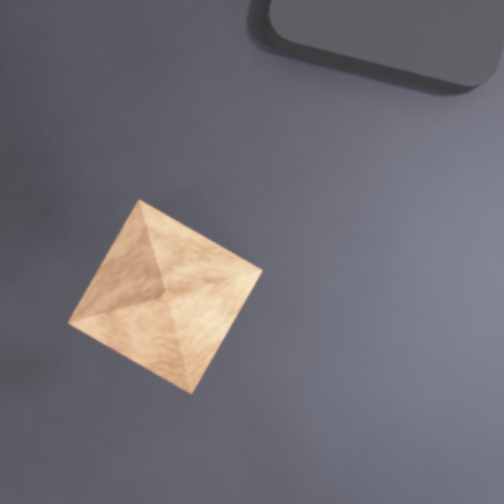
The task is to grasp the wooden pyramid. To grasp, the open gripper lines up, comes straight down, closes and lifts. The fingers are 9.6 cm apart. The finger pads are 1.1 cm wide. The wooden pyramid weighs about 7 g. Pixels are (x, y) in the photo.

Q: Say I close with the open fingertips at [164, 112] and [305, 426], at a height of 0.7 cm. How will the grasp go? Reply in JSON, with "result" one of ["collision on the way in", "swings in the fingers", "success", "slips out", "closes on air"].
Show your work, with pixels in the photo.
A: Way in: clear.
The fingers overlap it by 0.3 cm from their tips.
They meet a corner or a slope.
That's too steep for friction to hold.
Answer: {"result": "slips out"}
